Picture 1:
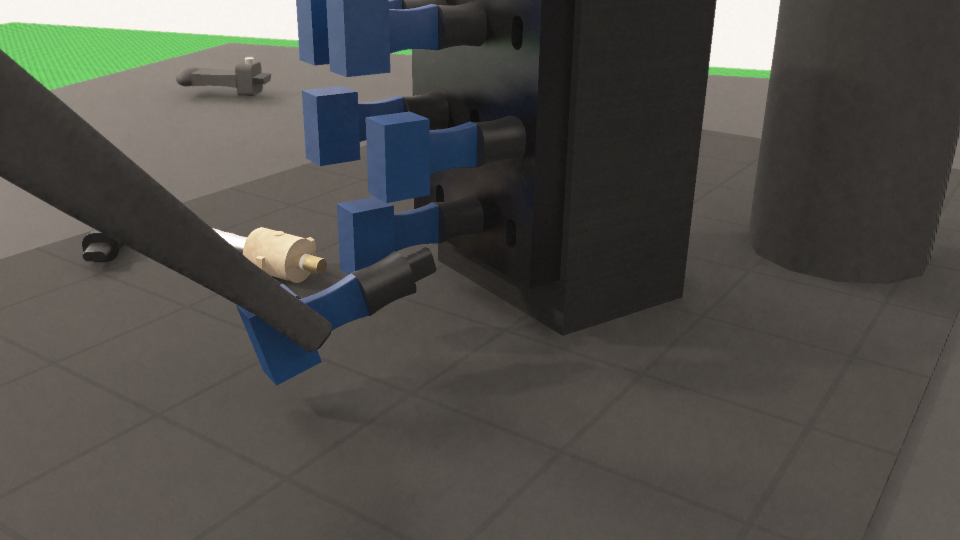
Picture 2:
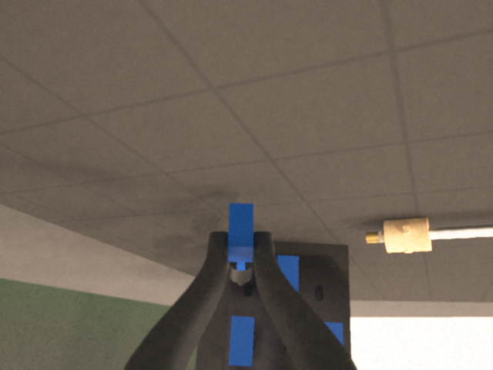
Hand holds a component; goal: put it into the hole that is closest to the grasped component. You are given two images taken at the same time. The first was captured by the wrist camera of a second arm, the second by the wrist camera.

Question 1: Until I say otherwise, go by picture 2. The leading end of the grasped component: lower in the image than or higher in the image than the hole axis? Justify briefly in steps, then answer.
Tip at [240, 278], hole at [248, 288]
Gap along the axis ≈ 27.4 mm
Pushed straight in, it lands at [243, 287]
Its miss has a component of 1.5 px toward the top of the picture
Scale that way ≈ 1.93 px/mm
Offset = 1.5 / 1.93 = 0.8 mm
So: higher
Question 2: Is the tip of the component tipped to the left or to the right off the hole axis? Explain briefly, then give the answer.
Tip at [240, 278]
30 mm back along its center line: [240, 248]
If it were straight, that would be at [237, 265]
The difference has a component of 3.3 px to the right
At about 2.46 px/mm, that's 3.3 / 2.46 = 1.3 mm
Its rear end leans asin(1.3 / 30) = 2° that way, so its tip points to the left
So: left
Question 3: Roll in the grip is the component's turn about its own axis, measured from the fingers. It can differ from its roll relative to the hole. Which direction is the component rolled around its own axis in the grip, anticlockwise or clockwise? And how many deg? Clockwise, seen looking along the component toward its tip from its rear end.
clockwise, 1°
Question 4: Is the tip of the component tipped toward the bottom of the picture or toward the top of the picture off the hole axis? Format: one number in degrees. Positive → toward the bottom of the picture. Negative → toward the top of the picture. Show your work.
Tip at [240, 278]
30 mm back along its center line: [240, 248]
If it were straight, that would be at [237, 265]
The difference has a component of 17.9 px toward the top of the picture
At about 2.44 px/mm, that's 17.9 / 2.44 = 7.3 mm
Its rear end leans asin(7.3 / 30) = 14° that way, so its tip points toward the bottom of the picture
So: 14
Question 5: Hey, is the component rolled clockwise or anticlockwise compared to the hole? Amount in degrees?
anticlockwise, 3°
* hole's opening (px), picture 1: [511, 233]
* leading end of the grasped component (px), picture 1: [431, 259]
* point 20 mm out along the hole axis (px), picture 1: [449, 248]
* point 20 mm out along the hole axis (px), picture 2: [246, 282]
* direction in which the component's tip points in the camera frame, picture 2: [0.00, 0.60, 0.80]
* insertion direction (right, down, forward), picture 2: [0.05, 0.38, 0.92]
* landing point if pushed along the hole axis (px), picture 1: [516, 238]
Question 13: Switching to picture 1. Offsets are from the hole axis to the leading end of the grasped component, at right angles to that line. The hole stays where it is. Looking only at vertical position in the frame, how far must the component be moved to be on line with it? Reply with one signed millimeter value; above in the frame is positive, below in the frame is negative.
+1.7 mm
